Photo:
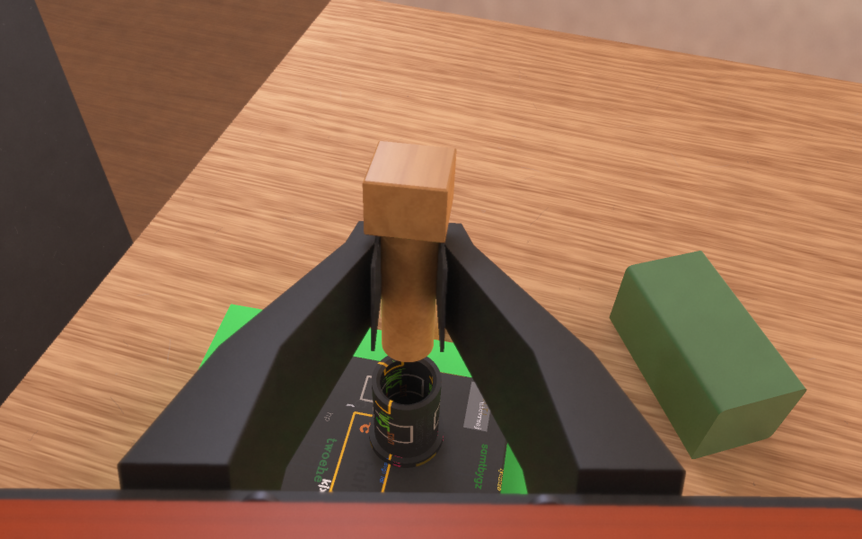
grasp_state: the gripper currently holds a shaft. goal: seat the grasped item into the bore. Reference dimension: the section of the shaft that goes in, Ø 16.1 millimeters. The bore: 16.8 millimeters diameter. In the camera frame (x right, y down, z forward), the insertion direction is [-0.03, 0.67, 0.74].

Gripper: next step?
Tilt the shaft's top 9° toward the viewer, pivoting on its bottom. Move the shaft 7 mm toward the viewer. Then slide it straight in.
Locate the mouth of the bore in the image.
(406, 379)
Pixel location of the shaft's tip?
(407, 343)
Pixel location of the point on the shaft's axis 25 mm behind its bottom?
(409, 281)
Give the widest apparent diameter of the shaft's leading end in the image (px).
52
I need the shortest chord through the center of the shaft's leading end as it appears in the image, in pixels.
37
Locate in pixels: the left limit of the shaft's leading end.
(381, 342)
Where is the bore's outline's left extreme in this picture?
(379, 379)
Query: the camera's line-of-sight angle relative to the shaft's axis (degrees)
45
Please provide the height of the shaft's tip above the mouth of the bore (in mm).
10
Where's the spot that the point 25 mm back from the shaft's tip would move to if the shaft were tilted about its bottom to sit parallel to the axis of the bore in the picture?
(408, 290)
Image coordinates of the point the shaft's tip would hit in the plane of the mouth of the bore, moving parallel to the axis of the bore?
(407, 361)
